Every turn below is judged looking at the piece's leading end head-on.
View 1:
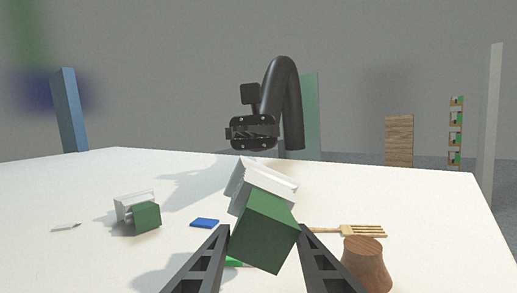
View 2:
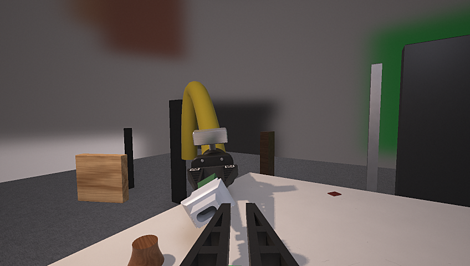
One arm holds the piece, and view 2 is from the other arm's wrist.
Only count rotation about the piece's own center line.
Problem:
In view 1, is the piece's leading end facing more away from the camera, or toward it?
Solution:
away

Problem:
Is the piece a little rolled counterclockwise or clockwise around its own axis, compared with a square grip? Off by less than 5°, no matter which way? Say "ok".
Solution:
counterclockwise

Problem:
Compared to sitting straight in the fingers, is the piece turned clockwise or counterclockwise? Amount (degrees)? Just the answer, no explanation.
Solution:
counterclockwise, 26°
